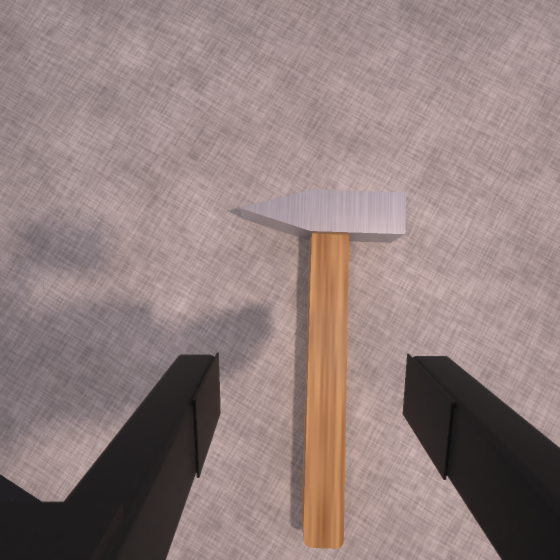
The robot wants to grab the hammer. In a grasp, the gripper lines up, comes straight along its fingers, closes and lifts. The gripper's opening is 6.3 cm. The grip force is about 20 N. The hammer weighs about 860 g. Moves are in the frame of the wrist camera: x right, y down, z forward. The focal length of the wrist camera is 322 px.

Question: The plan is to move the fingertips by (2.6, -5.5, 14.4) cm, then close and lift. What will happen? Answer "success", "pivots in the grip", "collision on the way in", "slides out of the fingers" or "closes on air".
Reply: success

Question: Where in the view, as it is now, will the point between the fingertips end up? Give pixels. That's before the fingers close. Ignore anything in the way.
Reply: (326, 254)

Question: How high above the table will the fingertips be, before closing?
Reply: 1.6 cm

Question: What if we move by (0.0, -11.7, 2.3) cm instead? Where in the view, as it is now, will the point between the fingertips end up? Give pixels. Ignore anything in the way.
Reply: (306, 81)

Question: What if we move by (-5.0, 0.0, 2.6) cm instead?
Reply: (186, 363)
